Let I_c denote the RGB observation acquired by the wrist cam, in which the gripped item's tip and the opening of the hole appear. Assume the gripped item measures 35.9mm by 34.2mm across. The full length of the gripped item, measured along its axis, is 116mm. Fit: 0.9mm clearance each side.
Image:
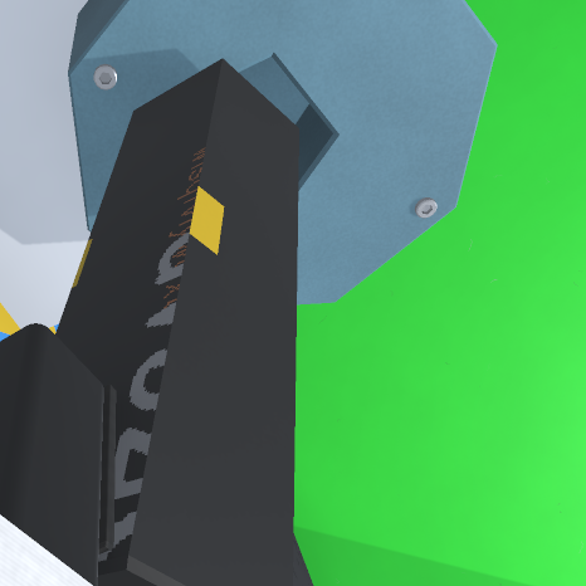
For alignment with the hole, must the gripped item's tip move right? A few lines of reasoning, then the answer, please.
Tip at (213, 142), hole at (246, 147)
Gap along the axis ≈ 4.8 mm
Pushed straight in, it lands at (211, 133)
Its miss has a component of 30.8 px left
Scale that way ≈ 4.46 px/mm
Offset = 30.8 / 4.46 = 6.9 mm
Answer: yes

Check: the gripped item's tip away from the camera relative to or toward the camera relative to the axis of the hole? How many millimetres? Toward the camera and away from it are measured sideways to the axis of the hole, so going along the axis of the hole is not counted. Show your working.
Tip at (213, 142), hole at (246, 147)
Gap along the axis ≈ 4.8 mm
Pushed straight in, it lands at (211, 133)
Its miss has a component of 24.3 px toward the camera
Scale that way ≈ 4.16 px/mm
Offset = 24.3 / 4.16 = 5.8 mm
Answer: 5.8 mm toward

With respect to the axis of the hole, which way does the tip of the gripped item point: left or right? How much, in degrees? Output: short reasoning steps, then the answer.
Tip at (213, 142)
50 mm back along its center line: (188, 282)
If it were straight, that would be at (240, 263)
The difference has a component of 55.4 px left
At about 5.81 px/mm, that's 55.4 / 5.81 = 9.5 mm
Its tail end leans asin(9.5 / 50) = 11° that way, so its tip points right
Answer: 11° right

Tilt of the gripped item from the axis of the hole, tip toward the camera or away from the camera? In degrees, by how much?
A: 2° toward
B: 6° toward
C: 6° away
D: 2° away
A

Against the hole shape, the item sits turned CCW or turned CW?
CCW

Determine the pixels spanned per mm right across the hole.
4.4

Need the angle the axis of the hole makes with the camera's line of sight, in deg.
25

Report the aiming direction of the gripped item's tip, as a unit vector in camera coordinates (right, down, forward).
[0.15, -0.72, 0.67]

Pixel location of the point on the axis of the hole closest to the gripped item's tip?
(249, 156)
